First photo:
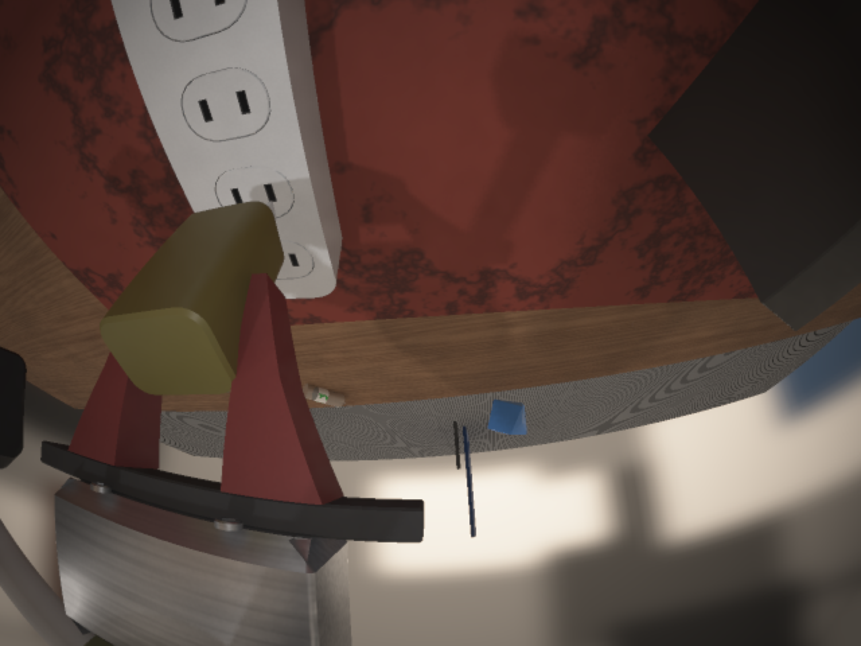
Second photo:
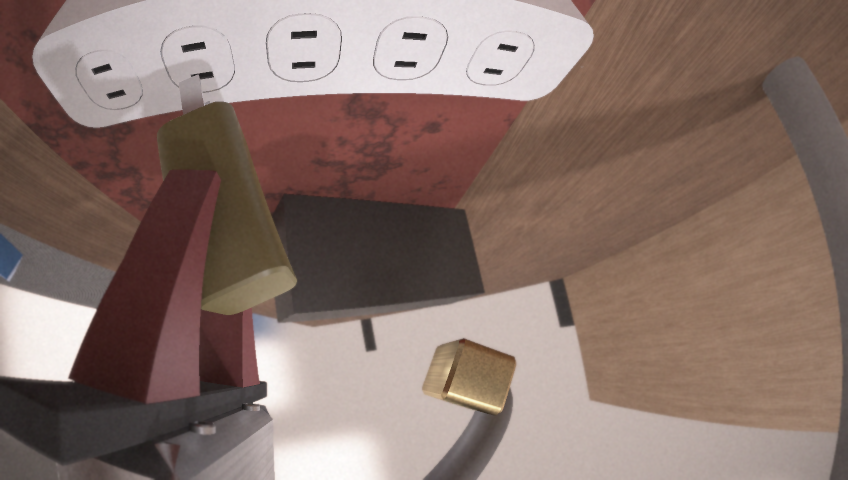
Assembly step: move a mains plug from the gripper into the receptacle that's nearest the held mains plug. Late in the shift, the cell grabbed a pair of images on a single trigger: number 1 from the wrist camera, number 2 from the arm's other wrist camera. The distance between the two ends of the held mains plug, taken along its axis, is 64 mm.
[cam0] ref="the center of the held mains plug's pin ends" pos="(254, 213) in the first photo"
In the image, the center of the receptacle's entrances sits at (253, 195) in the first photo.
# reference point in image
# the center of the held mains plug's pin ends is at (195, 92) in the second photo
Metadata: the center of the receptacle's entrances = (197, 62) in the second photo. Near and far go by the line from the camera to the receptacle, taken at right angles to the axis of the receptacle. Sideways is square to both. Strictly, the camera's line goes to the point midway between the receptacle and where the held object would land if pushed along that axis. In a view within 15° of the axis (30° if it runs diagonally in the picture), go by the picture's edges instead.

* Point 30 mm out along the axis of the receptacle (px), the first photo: (226, 260)
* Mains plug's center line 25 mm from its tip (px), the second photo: (208, 157)
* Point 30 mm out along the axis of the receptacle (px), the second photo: (180, 139)
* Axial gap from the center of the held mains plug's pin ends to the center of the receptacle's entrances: 10.0 mm
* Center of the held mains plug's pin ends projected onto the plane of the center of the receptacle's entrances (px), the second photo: (200, 70)
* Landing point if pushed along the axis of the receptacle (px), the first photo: (262, 193)
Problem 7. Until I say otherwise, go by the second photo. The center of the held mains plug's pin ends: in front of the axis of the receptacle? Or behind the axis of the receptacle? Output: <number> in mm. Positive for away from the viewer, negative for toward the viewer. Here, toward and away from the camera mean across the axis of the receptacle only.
3.2
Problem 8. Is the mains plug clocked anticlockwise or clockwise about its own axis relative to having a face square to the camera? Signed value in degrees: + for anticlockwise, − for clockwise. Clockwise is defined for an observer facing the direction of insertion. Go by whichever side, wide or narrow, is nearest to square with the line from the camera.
10
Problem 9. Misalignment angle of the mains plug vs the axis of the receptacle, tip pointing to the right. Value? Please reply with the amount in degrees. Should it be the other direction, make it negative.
-16
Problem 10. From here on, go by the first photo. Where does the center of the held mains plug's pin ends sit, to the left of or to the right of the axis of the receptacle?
Right
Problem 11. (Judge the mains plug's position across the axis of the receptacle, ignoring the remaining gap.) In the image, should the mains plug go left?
Yes
